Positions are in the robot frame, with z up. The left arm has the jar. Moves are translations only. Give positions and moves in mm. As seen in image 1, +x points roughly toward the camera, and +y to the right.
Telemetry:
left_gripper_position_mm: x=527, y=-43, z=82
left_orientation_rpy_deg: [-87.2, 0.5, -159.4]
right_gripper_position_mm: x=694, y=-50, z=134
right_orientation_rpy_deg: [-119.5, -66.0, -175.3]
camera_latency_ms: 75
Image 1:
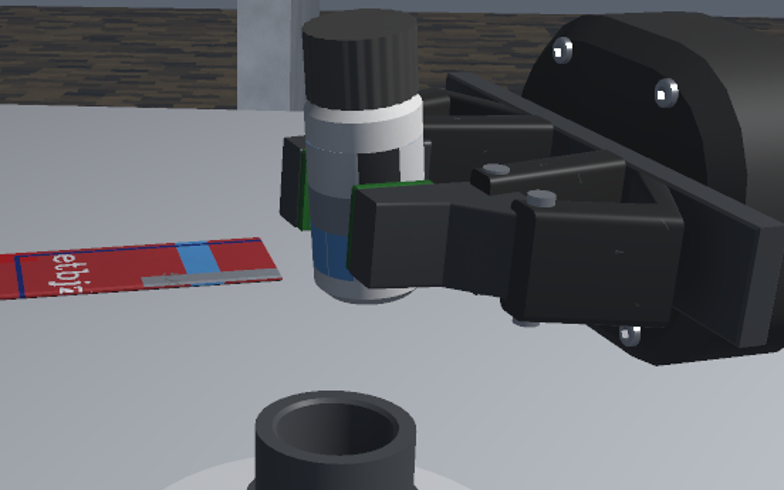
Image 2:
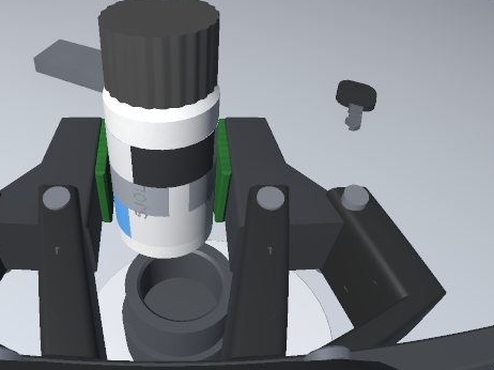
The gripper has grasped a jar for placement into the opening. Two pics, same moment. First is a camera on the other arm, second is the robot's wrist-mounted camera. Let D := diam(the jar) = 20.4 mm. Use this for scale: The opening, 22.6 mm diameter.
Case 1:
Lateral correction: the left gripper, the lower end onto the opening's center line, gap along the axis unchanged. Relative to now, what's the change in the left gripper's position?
x=-2, y=-6, z=0
